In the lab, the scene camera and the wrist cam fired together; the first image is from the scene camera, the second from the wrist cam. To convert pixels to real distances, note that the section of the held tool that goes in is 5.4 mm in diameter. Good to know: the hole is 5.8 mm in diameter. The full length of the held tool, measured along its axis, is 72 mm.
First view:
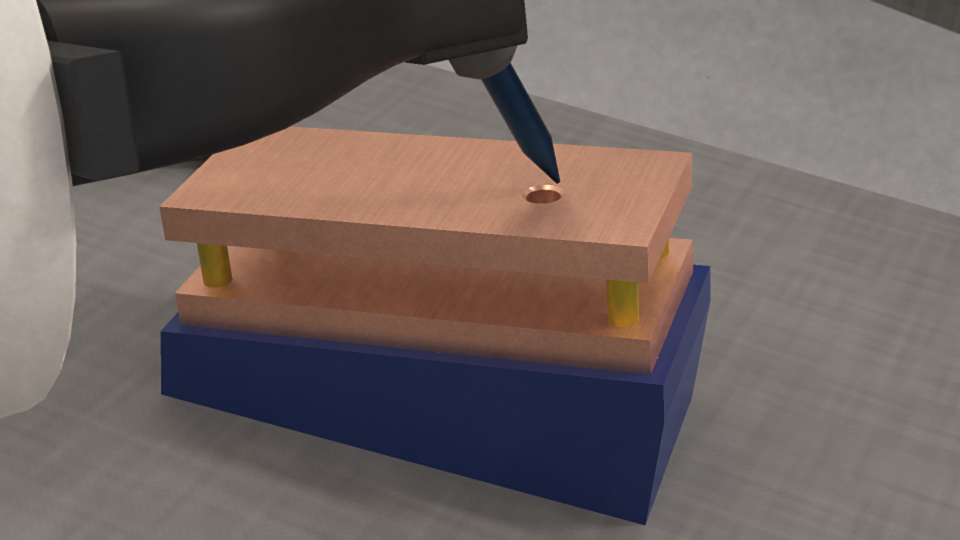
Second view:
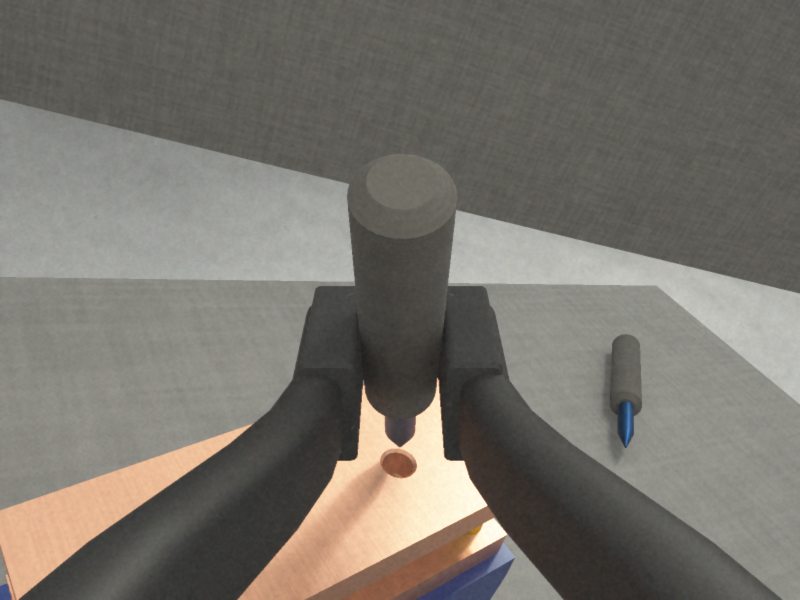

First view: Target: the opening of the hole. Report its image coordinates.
[543, 194]
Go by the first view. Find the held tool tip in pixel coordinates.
[558, 182]
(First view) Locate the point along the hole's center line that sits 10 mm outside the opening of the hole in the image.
[539, 137]
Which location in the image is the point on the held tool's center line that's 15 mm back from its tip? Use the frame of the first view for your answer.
[517, 109]
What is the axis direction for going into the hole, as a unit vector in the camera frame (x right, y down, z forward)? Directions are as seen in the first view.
[0.07, 0.88, 0.48]
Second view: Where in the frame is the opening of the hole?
[398, 462]
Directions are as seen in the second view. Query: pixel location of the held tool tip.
[400, 445]
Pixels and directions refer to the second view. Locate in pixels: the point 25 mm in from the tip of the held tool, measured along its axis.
[400, 387]
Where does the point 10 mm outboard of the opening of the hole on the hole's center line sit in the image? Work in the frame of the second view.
[409, 425]
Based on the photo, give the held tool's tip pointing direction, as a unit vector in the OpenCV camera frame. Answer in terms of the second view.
[0.00, 0.53, 0.85]
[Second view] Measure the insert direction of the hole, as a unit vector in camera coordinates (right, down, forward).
[-0.20, 0.78, 0.59]
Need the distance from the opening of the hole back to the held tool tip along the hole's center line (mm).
1.1 mm
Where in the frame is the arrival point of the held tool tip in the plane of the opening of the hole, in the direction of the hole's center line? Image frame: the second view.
[398, 449]
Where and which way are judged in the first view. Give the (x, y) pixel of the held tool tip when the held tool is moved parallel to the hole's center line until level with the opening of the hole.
[558, 188]
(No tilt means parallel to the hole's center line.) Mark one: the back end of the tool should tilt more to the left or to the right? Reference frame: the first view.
right
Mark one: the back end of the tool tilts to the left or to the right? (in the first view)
left
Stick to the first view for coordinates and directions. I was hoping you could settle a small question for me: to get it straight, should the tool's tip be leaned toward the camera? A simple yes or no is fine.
Yes
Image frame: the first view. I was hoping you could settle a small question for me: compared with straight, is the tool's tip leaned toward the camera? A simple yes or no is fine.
No
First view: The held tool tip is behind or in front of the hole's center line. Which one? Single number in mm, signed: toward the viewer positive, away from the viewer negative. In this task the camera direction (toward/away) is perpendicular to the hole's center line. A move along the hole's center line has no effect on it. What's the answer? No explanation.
-2.0
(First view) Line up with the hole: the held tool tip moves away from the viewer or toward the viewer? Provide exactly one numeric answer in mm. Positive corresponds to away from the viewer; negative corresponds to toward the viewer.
-2.0
